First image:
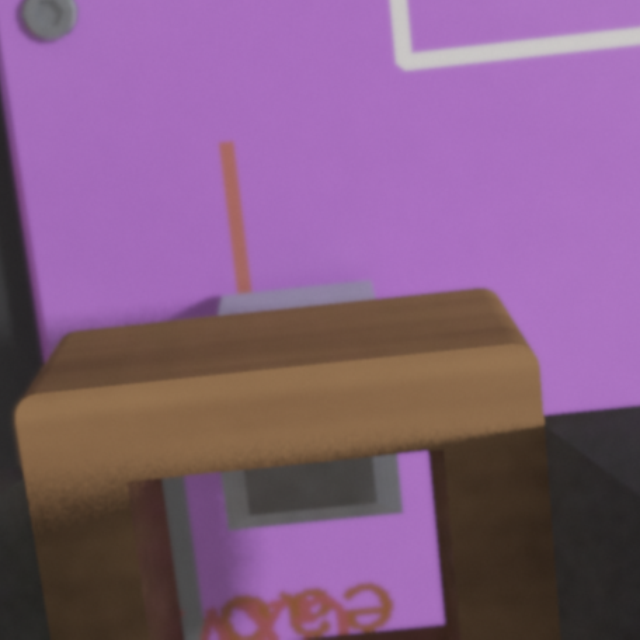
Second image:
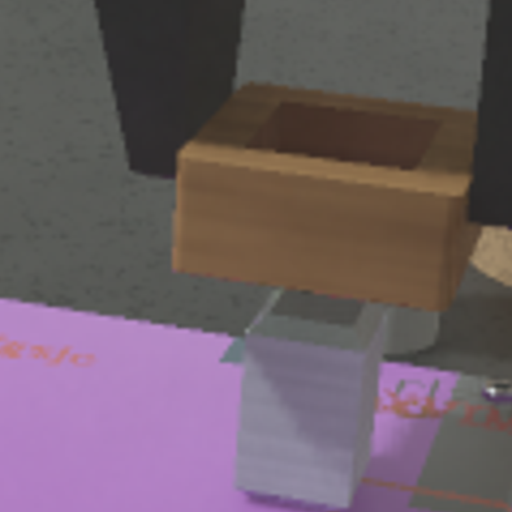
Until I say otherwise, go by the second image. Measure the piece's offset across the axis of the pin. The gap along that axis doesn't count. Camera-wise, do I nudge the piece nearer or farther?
nearer

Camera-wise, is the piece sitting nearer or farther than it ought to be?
farther

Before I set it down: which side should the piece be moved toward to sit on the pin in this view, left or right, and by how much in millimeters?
Left, 1.0 millimeters

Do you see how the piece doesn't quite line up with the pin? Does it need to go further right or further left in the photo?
It needs to go further left.
